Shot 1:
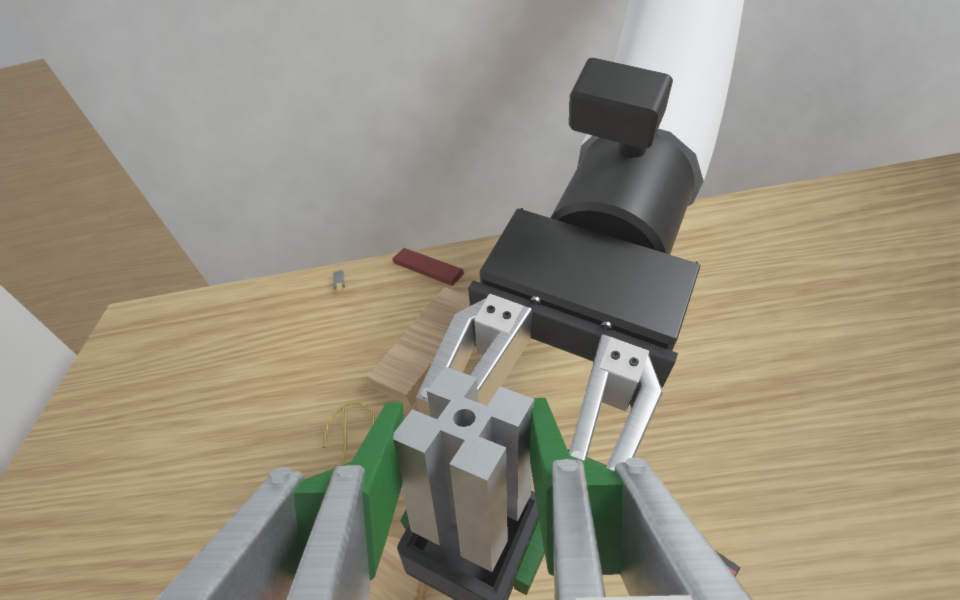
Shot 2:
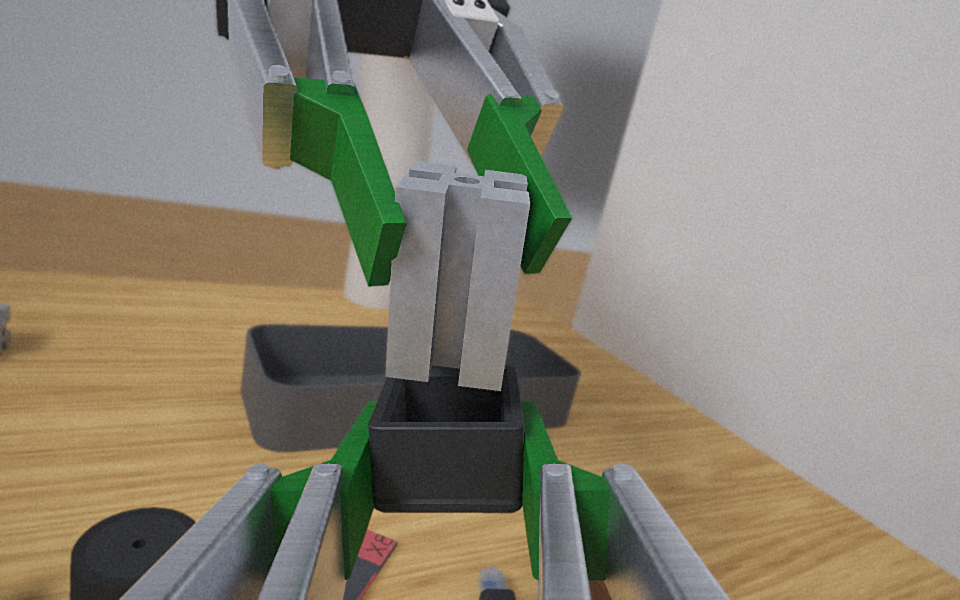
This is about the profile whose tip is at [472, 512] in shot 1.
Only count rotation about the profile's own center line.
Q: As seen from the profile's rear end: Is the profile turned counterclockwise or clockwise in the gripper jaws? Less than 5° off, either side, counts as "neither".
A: Clockwise
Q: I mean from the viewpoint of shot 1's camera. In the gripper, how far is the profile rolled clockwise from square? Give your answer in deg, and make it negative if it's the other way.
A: 28
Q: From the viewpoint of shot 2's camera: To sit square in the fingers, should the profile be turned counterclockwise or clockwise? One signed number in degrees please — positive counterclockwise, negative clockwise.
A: 28
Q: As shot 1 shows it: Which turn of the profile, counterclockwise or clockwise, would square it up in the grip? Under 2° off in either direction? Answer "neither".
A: Counterclockwise
